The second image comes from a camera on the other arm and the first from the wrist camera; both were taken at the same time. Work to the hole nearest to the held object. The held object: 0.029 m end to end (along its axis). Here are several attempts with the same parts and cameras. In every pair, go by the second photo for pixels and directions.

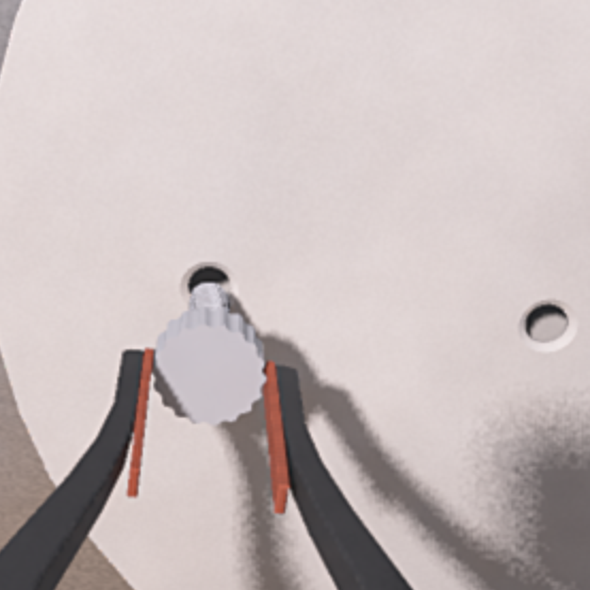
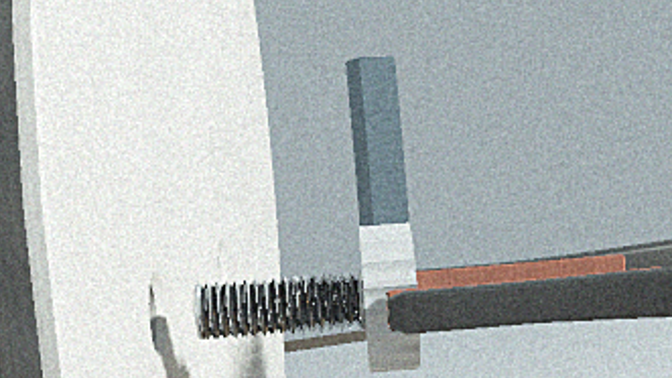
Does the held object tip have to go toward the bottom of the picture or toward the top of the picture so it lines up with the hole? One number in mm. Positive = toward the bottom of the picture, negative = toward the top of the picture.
0.0
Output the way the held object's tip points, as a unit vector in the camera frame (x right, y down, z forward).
[-0.98, 0.08, 0.19]
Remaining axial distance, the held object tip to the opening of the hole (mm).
5.5 mm

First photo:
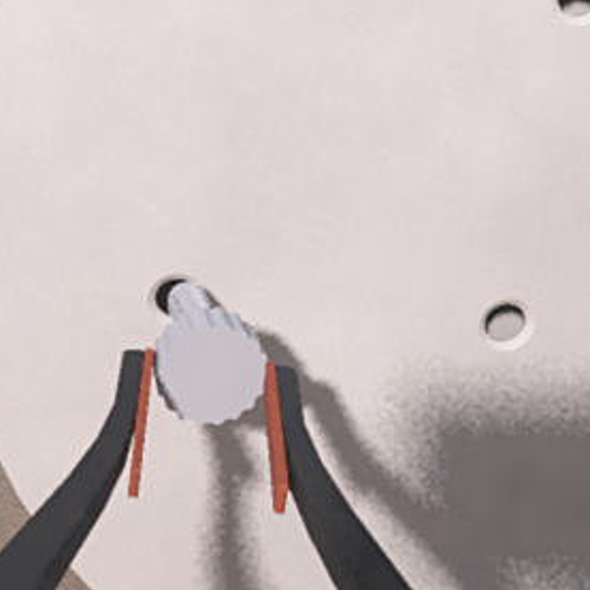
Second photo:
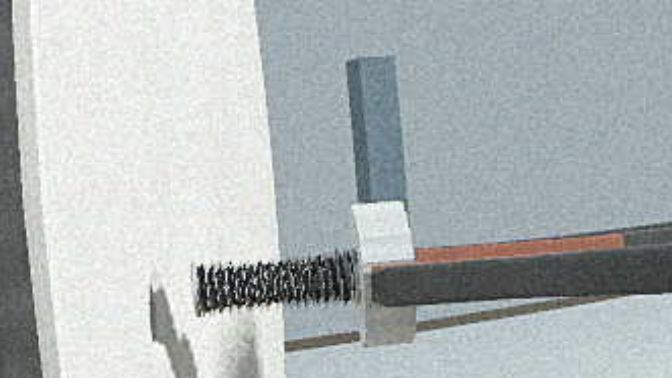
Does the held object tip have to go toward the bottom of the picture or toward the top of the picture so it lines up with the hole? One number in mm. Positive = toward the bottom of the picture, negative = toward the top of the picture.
2.9
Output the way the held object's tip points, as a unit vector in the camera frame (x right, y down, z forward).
[-0.99, 0.09, 0.11]
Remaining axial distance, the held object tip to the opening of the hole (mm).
4.9 mm

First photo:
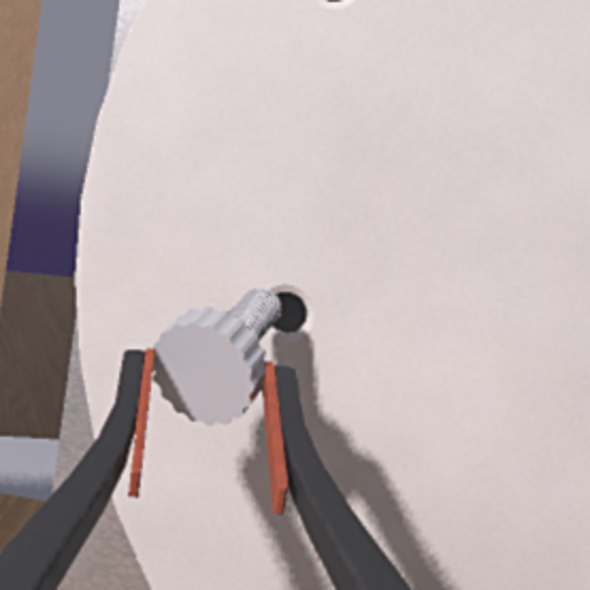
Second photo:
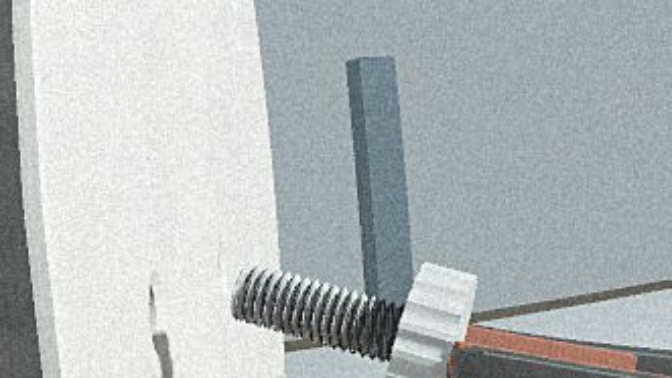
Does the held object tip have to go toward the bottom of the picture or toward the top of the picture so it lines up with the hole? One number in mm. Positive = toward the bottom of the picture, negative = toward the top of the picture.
2.4
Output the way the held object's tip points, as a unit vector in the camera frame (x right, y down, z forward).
[-0.90, -0.24, 0.37]
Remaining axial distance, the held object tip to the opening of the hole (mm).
11.9 mm

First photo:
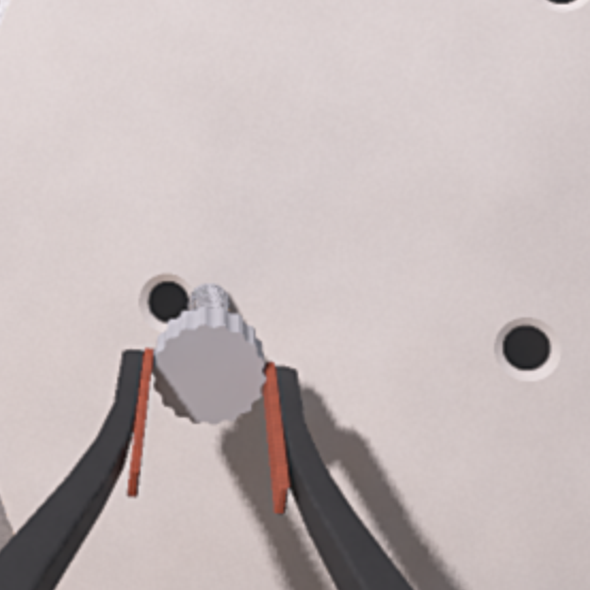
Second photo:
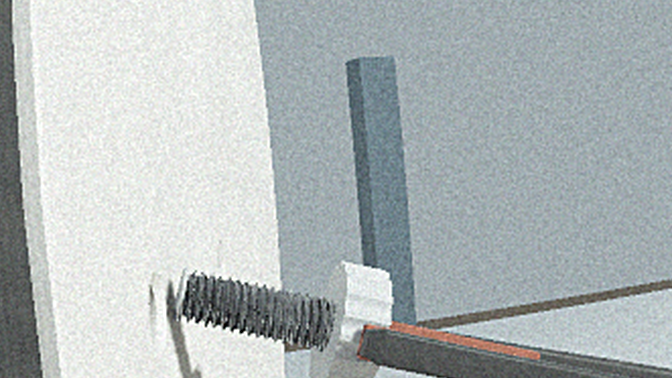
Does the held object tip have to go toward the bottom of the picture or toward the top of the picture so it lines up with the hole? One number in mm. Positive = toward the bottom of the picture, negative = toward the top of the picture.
2.7
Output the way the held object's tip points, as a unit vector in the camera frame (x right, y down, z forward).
[-0.98, -0.22, -0.02]
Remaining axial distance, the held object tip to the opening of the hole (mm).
1.5 mm

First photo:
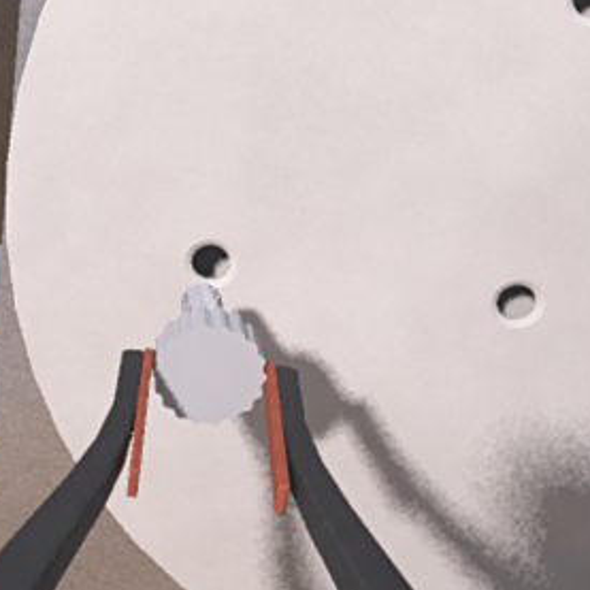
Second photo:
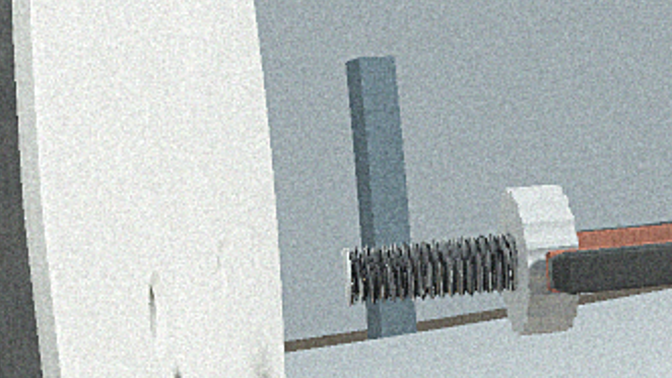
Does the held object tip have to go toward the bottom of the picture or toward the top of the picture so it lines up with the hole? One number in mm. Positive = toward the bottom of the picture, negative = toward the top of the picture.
3.2
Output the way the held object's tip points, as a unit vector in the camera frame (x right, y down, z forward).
[-0.99, 0.08, 0.13]
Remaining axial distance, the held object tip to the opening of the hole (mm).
25.4 mm
